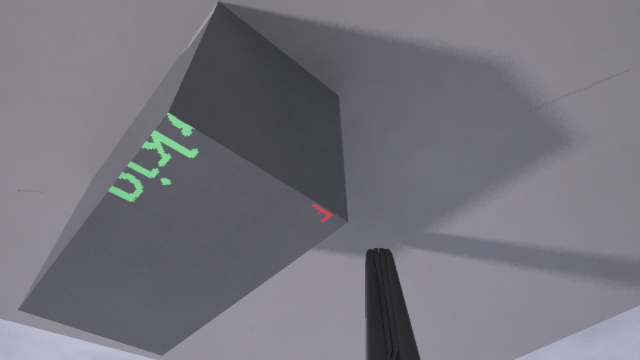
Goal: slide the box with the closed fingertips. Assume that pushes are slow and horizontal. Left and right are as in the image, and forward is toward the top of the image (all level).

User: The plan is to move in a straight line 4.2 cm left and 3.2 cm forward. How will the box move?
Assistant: It slides along with almost no turn.

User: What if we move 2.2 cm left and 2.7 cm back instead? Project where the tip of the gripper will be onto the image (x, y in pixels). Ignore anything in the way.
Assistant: (305, 304)

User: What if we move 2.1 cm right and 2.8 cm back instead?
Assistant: (431, 305)
